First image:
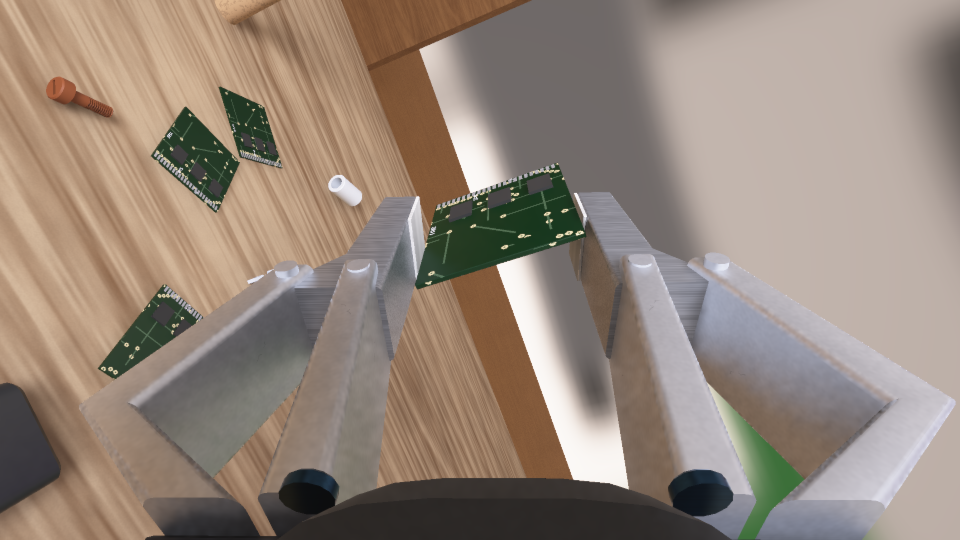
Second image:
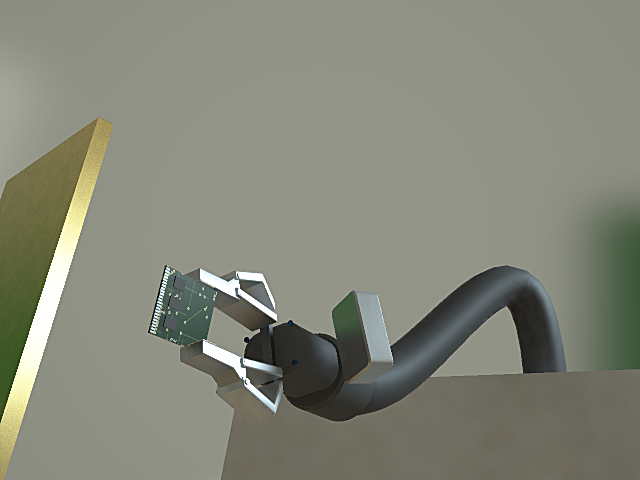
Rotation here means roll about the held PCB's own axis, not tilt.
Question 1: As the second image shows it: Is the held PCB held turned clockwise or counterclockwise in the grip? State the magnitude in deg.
clockwise, 19°
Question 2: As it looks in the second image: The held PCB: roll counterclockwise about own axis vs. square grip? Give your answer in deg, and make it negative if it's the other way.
-19
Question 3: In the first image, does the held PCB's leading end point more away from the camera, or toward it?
away
